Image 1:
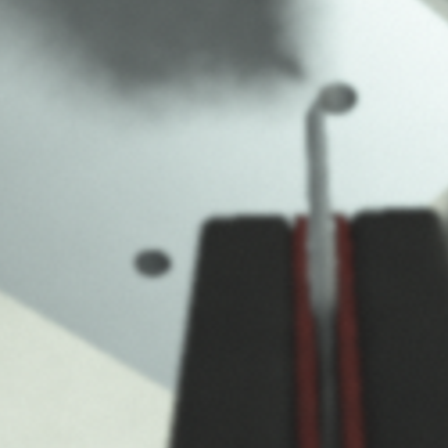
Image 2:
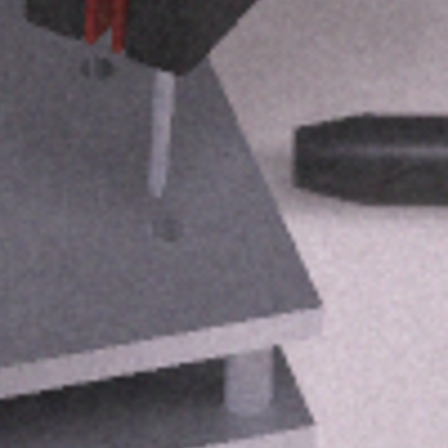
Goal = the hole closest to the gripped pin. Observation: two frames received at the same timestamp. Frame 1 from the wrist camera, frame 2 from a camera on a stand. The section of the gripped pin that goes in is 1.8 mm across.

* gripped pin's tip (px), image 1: (314, 101)
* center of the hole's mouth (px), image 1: (337, 98)
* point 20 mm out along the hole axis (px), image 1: (351, 264)
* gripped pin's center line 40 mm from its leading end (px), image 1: (330, 425)
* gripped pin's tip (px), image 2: (155, 202)
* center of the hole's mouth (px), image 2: (166, 230)
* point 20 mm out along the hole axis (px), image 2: (171, 75)
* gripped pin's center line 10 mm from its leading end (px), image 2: (161, 119)
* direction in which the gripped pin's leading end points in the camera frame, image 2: [0.00, 0.81, 0.58]
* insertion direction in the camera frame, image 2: [0.05, 0.75, 0.66]
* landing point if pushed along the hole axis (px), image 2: (154, 215)
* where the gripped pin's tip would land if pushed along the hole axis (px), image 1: (313, 88)
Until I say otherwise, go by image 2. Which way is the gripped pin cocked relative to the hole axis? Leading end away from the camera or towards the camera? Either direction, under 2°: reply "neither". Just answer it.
towards
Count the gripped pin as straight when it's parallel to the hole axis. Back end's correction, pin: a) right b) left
b
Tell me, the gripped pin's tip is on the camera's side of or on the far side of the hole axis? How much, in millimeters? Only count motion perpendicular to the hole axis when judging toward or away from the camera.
far side, 2.0 mm
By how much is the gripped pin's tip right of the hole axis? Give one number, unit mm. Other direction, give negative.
-1.2
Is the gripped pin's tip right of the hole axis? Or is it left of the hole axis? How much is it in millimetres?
left, 1.2 mm
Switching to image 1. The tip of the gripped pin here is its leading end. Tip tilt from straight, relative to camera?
6° away from the camera.
